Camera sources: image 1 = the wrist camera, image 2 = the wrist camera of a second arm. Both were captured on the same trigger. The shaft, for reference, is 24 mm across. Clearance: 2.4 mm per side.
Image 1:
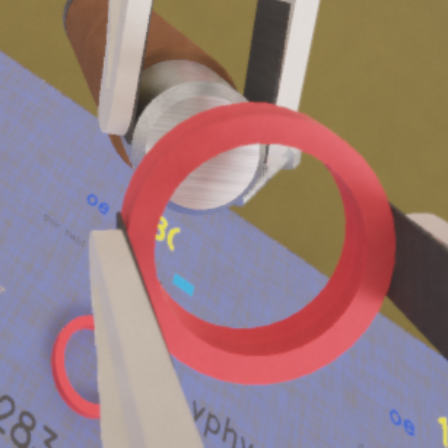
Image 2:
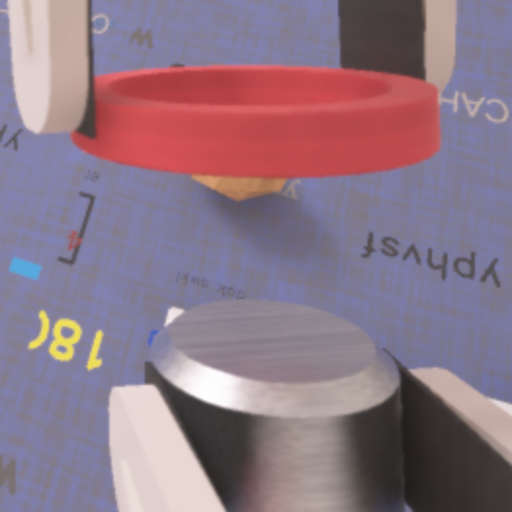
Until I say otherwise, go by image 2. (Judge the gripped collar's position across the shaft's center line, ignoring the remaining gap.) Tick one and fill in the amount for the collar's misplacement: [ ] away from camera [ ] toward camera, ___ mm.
Away from camera, 2.4 mm

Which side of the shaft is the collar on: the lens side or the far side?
the far side

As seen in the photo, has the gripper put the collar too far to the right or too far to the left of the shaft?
It has put it too far to the left.
